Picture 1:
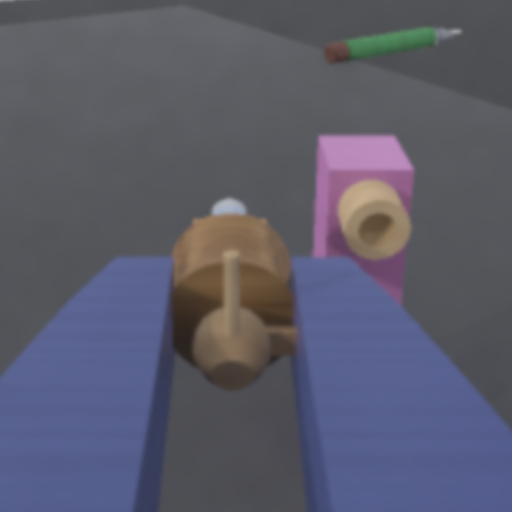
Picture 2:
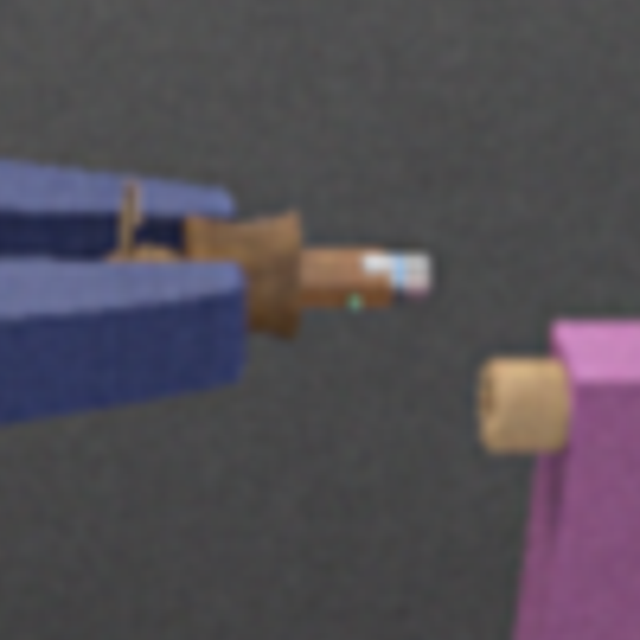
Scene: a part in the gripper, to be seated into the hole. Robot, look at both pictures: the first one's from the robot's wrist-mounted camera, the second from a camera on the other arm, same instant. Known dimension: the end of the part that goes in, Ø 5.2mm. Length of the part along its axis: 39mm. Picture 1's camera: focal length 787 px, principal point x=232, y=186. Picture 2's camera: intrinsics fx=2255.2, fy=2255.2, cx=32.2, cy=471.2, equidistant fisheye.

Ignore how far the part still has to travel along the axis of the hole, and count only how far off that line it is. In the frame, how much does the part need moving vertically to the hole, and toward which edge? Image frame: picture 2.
14.9 mm, toward the bottom edge

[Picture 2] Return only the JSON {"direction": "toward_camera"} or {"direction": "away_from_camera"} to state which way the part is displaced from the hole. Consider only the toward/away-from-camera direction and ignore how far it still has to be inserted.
{"direction": "away_from_camera"}
